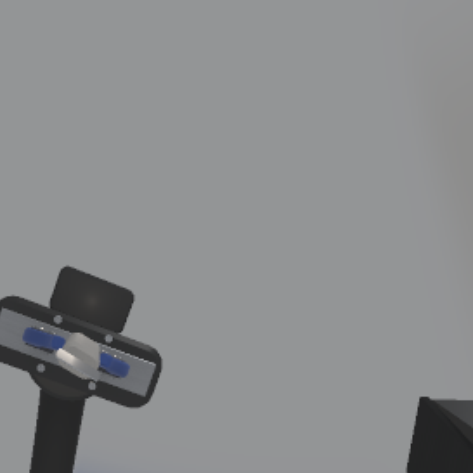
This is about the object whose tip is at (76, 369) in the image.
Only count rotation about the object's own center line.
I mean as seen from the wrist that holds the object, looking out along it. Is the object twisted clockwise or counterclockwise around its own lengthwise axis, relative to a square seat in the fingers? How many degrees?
Counterclockwise, 11°
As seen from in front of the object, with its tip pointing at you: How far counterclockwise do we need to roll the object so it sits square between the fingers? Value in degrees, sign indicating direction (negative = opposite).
11
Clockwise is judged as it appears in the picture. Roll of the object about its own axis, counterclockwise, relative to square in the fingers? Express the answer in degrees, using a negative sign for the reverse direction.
-11
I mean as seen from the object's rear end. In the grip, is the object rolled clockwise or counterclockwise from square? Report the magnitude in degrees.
Counterclockwise, 11°
